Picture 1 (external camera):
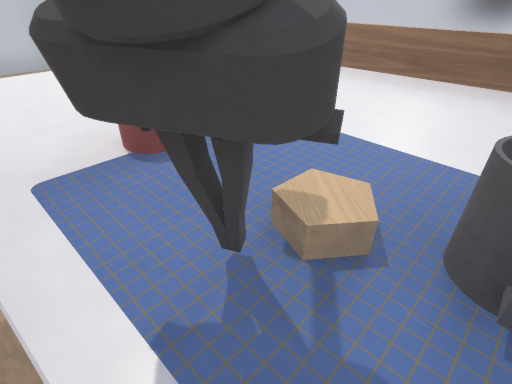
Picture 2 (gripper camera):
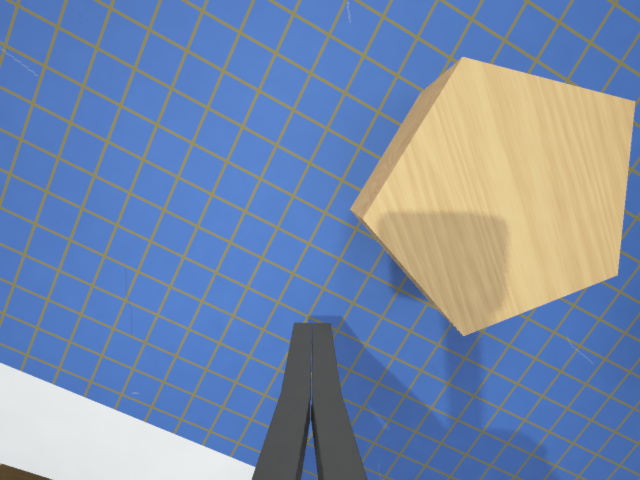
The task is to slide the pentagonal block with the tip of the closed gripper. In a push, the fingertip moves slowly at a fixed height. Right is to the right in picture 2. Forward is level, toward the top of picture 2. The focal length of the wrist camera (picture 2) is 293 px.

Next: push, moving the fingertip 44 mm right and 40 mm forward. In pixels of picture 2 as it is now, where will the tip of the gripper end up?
(427, 238)

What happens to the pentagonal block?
It slides along with almost no turn.
